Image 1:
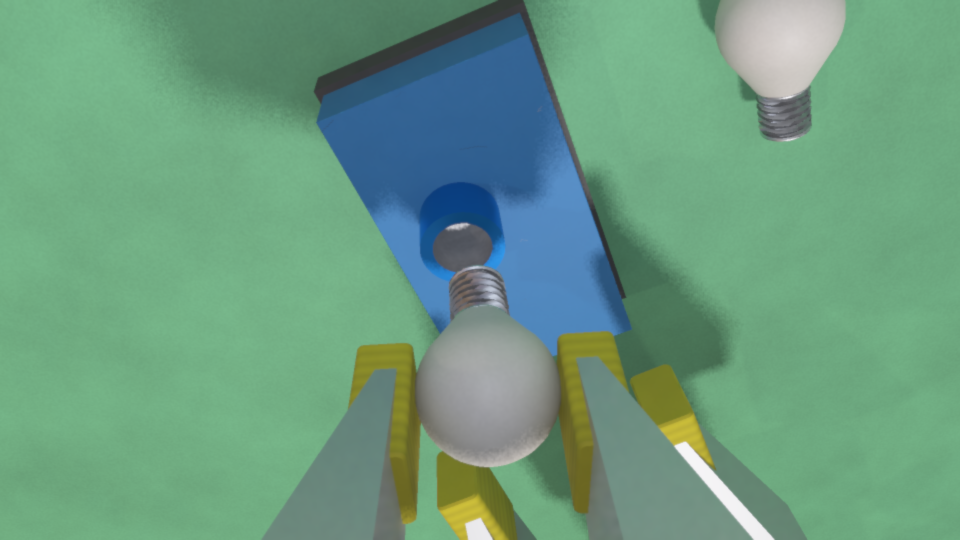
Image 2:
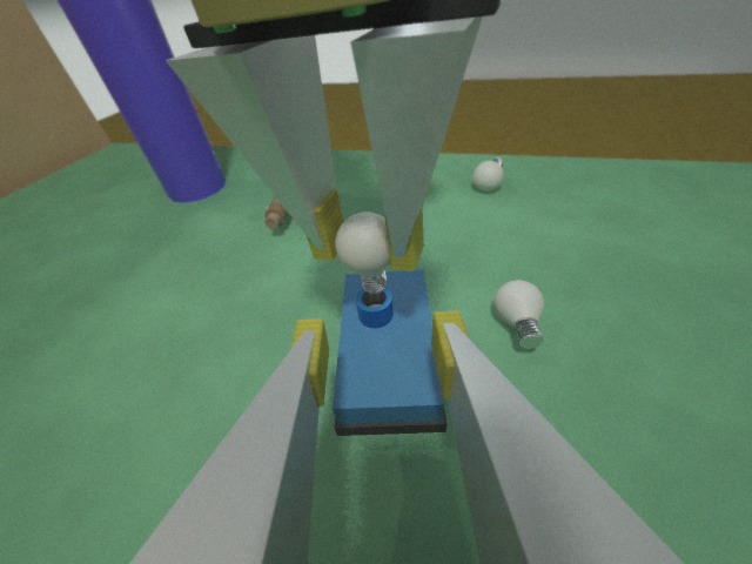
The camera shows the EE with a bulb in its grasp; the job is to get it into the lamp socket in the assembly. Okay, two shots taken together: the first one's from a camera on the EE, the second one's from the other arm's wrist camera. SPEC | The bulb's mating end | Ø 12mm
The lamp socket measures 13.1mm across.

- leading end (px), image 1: (476, 284)
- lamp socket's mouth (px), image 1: (462, 248)
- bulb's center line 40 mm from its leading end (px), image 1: (494, 452)
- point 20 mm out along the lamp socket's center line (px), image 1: (468, 306)
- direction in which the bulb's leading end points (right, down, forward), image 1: [-0.08, -0.68, 0.73]
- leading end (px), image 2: (374, 284)
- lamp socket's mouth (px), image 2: (373, 297)
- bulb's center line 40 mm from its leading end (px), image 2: (361, 220)
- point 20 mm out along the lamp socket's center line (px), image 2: (369, 268)
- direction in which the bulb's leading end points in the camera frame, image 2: [0.12, 0.64, 0.76]
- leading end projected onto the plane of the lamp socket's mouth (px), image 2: (376, 300)
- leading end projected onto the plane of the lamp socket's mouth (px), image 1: (473, 253)
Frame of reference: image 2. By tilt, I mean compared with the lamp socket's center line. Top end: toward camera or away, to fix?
away
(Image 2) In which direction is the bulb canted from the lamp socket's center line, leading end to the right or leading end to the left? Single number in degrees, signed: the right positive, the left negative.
3
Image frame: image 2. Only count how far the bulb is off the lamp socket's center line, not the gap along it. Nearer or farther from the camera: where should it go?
farther
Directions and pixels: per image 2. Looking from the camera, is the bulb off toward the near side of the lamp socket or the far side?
Near side
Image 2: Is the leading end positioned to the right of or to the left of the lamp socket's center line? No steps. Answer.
right
